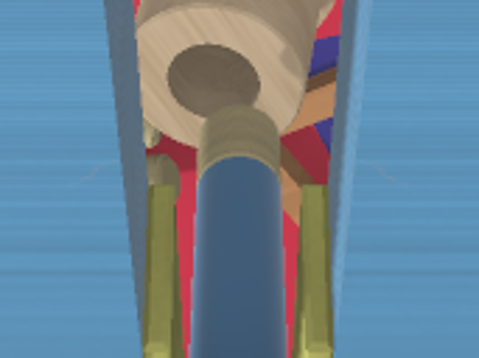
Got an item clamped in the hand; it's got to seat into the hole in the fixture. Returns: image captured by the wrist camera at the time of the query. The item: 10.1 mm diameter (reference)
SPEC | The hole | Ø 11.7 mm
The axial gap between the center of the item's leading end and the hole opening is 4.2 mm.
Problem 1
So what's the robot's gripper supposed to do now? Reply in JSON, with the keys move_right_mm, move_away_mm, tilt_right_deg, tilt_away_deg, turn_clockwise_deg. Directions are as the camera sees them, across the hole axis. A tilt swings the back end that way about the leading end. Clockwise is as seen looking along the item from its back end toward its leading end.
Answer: {"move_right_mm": -4.6, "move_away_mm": -4.0, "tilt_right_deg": -6, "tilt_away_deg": 13, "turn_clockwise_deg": 0}
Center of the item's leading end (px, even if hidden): [239, 137]
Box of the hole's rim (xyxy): [167, 44, 260, 119]
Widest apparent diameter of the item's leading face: 65 px
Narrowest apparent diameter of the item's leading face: 57 px
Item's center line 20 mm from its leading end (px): [238, 224]
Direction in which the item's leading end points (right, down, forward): [0.00, -0.66, 0.75]
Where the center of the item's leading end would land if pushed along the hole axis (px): [243, 115]
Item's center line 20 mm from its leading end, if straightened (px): [215, 251]
